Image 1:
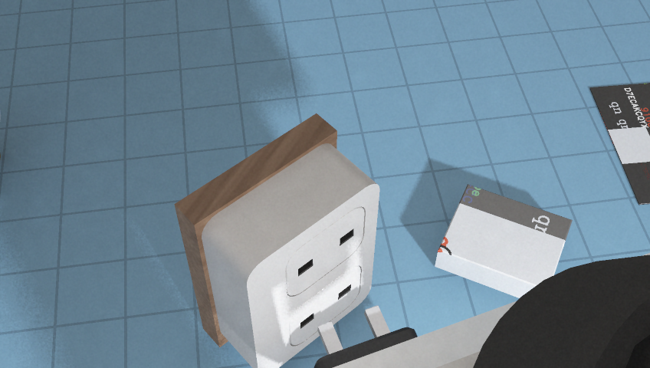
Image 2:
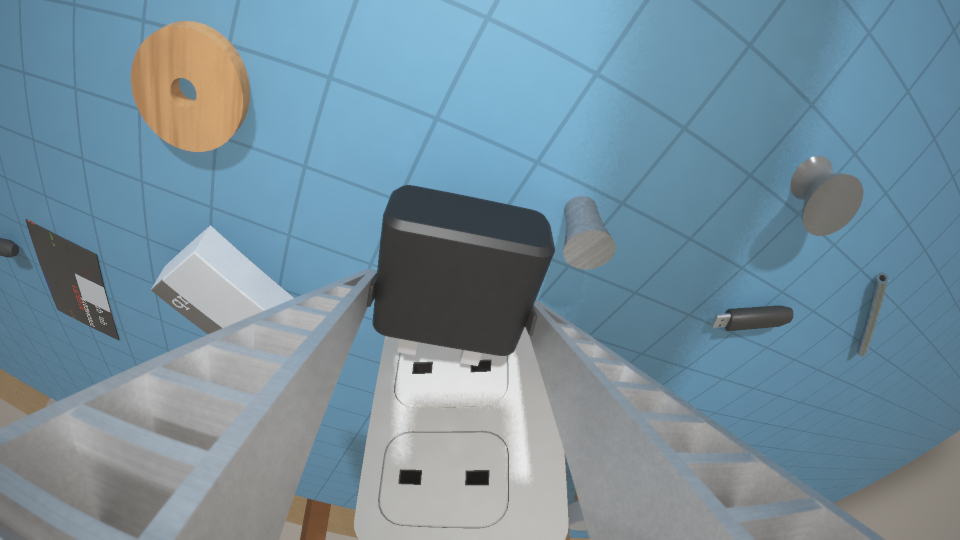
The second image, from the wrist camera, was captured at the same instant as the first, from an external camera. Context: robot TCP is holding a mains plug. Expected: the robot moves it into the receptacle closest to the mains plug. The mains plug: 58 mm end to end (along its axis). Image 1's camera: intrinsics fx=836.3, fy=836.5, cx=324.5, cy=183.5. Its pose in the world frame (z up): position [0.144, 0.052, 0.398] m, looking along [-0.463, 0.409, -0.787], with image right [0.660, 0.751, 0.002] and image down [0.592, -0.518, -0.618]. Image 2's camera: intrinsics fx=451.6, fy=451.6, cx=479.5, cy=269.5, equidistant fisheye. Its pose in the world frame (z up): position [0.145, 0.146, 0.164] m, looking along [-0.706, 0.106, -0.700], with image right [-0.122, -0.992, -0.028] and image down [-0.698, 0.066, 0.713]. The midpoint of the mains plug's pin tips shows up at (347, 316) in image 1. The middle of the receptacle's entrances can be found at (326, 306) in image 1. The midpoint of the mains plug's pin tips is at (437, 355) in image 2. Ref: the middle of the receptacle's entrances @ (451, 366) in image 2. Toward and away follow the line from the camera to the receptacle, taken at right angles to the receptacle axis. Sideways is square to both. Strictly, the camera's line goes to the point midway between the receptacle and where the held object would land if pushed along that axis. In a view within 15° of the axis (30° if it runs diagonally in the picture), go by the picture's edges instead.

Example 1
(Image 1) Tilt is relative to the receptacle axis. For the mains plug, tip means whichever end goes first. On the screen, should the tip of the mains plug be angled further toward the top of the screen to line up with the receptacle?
No
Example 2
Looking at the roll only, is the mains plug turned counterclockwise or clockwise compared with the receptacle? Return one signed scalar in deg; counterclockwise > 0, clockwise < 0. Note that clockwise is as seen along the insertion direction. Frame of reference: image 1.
0.0
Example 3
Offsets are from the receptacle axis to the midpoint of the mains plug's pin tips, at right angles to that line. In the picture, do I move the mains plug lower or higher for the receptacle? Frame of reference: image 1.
Move it lower in the picture.
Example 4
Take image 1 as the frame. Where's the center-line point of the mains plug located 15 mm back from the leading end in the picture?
(361, 347)
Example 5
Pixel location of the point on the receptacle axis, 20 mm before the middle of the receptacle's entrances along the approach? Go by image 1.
(356, 336)
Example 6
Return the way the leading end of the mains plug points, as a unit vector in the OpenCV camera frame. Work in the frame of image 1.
[-0.37, -0.81, 0.46]
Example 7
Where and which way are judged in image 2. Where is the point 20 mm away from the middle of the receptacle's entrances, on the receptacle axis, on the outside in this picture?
(441, 335)
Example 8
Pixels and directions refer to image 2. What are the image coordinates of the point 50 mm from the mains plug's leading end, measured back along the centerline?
(466, 239)
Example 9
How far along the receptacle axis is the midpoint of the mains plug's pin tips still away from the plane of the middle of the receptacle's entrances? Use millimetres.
11.1 mm
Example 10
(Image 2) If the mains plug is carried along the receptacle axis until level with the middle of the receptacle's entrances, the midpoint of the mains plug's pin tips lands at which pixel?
(443, 372)
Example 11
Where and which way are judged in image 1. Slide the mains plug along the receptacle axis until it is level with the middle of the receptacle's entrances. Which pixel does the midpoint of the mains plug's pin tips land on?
(330, 300)
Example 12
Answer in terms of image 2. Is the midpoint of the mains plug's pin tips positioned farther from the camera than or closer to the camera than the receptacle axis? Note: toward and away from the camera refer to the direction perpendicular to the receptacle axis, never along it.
Closer
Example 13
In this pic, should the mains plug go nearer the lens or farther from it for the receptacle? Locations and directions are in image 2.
Farther
